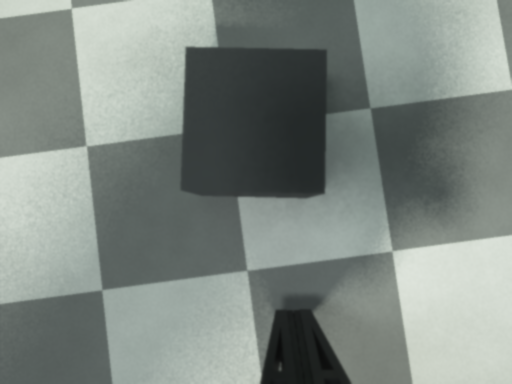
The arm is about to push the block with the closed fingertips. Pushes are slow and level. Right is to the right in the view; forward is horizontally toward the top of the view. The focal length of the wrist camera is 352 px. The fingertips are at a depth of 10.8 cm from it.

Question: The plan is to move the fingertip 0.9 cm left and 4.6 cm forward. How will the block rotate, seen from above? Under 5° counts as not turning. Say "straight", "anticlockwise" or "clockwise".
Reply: straight

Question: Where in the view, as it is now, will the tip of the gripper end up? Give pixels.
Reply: [263, 176]
